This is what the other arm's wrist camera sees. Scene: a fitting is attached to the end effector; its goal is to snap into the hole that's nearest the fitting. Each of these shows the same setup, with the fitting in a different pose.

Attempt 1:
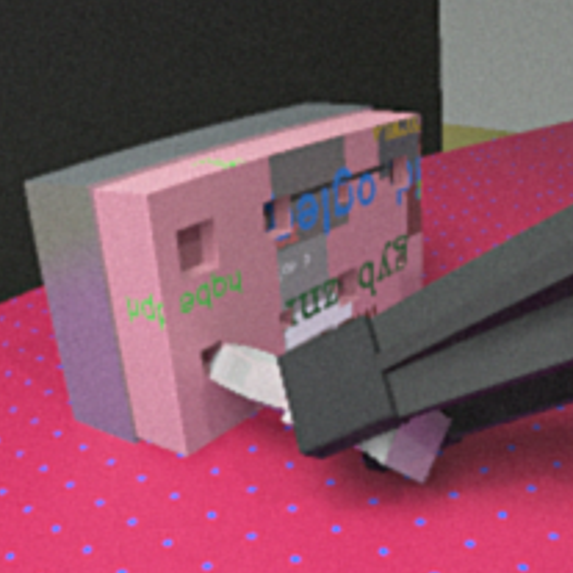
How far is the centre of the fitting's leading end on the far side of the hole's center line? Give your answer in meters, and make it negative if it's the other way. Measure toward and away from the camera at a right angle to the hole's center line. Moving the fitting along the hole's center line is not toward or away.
0.001
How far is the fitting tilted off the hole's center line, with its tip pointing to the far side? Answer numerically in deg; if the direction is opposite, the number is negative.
4
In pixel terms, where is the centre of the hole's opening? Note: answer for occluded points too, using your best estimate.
(212, 359)
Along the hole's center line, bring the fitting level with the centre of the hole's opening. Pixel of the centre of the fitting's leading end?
(214, 361)
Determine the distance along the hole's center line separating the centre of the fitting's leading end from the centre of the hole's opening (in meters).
0.001 m

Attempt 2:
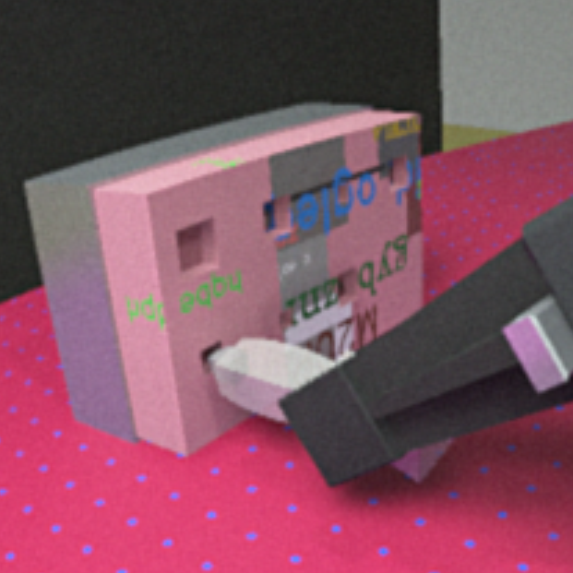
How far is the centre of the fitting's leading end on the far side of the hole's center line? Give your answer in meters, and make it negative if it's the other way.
0.000
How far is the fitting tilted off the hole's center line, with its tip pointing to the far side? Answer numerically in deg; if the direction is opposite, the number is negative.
-6
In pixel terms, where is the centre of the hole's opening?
(212, 359)
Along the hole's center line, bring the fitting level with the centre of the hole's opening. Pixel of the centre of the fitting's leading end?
(212, 359)
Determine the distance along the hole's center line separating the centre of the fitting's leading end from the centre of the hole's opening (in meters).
0.000 m

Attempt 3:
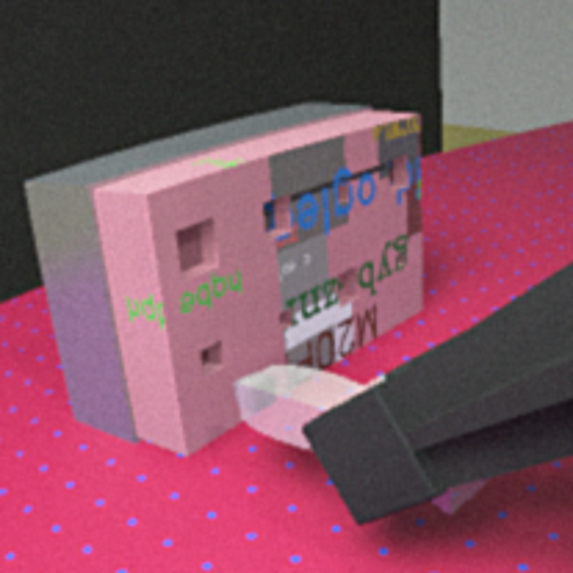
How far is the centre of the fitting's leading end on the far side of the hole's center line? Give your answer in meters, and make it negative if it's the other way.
-0.007
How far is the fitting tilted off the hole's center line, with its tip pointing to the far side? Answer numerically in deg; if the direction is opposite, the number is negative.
2
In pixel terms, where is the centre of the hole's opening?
(212, 359)
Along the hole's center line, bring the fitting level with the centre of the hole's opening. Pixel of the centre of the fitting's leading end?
(189, 371)
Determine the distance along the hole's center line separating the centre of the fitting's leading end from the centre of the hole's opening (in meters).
0.018 m

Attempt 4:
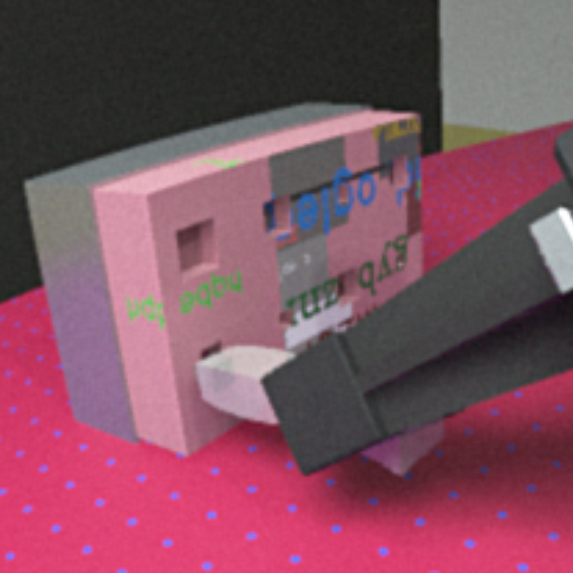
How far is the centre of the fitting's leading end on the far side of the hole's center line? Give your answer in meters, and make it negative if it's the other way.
-0.005
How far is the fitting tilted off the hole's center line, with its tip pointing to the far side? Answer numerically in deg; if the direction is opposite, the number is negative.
0
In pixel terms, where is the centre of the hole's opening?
(212, 359)
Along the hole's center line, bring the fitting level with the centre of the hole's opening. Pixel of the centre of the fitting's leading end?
(196, 367)
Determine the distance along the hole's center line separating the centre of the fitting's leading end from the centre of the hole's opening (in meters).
0.001 m

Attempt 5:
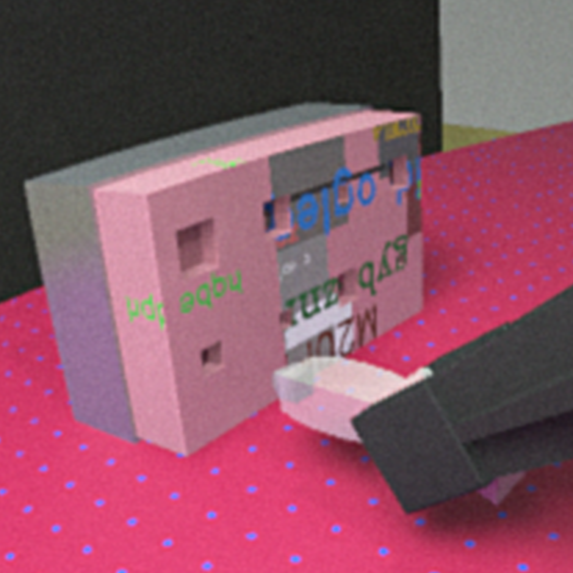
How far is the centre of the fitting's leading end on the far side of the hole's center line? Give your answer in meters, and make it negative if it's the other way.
0.000
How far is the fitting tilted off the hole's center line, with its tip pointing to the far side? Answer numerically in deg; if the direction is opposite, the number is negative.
0
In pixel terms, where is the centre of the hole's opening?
(212, 359)
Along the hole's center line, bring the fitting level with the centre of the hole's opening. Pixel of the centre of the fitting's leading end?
(212, 359)
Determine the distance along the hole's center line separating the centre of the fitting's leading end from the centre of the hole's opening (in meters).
0.023 m

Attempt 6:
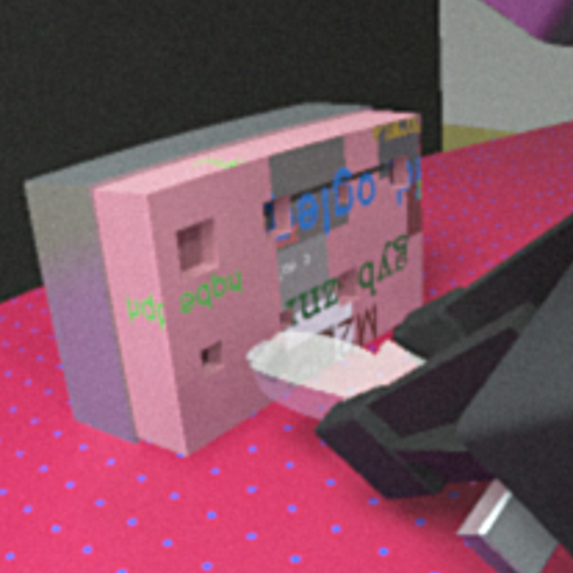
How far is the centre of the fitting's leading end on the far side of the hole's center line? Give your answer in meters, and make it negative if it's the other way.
-0.003
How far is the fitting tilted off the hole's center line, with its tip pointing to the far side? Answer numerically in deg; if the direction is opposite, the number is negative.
-1
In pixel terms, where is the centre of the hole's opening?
(212, 359)
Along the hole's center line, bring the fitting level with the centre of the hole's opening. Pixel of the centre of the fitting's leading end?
(209, 345)
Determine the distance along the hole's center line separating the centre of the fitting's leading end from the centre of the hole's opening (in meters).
0.015 m
